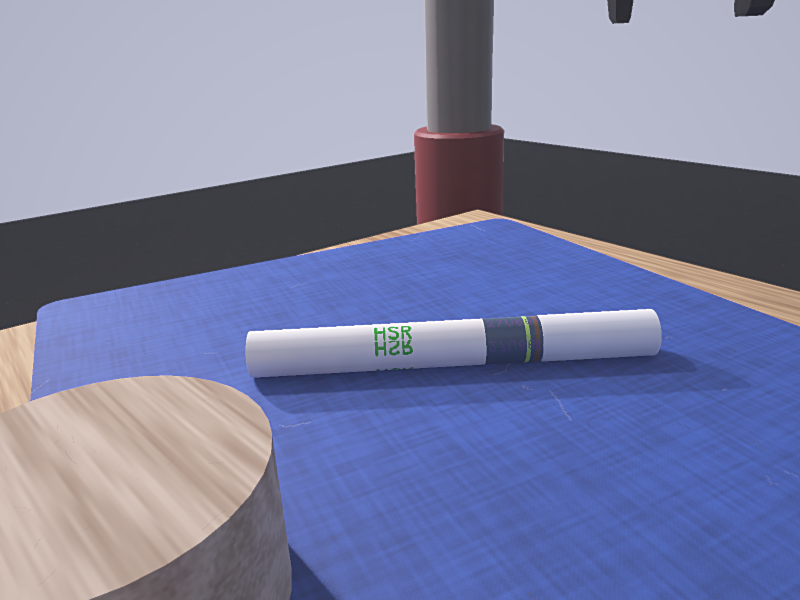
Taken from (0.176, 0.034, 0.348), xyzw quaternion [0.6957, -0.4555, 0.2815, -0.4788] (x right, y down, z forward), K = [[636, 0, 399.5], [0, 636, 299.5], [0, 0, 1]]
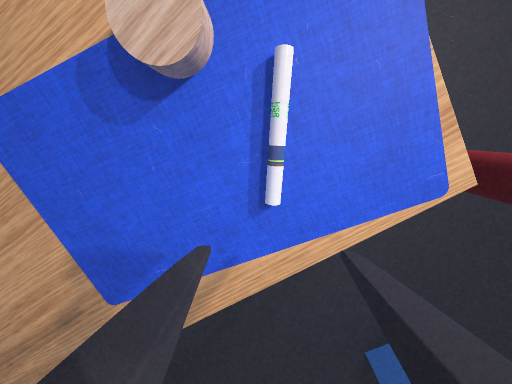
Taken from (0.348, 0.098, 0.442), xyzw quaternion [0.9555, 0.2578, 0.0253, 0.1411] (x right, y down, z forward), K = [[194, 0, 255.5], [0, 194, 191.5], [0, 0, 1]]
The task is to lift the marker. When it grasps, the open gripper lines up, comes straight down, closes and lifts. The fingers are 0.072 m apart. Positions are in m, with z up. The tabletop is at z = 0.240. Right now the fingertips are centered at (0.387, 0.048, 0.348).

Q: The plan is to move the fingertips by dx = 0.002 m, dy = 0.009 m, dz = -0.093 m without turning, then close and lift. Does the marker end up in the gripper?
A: No.

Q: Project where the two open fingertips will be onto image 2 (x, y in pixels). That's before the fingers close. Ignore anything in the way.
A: (239, 191) and (311, 193)

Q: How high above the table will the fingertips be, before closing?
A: 0.015 m

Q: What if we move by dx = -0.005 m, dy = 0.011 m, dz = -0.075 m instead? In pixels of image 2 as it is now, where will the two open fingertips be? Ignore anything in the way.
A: (231, 191) and (310, 193)

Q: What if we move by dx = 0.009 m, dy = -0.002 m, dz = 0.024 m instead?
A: (213, 290) and (375, 296)

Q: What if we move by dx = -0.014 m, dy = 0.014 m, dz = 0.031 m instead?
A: (173, 250) and (368, 257)

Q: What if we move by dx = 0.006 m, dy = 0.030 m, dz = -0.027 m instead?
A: (249, 195) and (360, 199)

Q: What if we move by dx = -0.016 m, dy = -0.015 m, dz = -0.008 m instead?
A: (179, 248) and (298, 252)

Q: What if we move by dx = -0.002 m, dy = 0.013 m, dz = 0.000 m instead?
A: (218, 228) and (352, 233)

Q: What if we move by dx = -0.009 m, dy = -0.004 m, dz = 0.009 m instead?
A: (186, 257) and (328, 262)

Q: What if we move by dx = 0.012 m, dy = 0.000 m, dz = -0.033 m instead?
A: (236, 230) and (336, 234)
